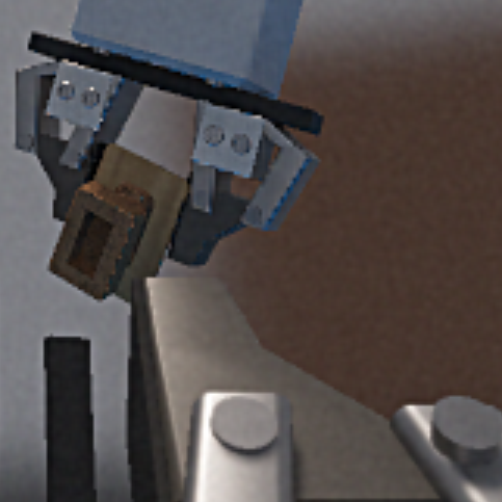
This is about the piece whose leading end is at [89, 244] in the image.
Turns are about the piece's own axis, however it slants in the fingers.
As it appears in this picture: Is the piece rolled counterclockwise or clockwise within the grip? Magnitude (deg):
10 degrees clockwise

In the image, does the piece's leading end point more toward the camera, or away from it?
Toward

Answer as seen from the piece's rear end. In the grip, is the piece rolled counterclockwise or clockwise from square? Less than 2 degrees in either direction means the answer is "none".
Counterclockwise
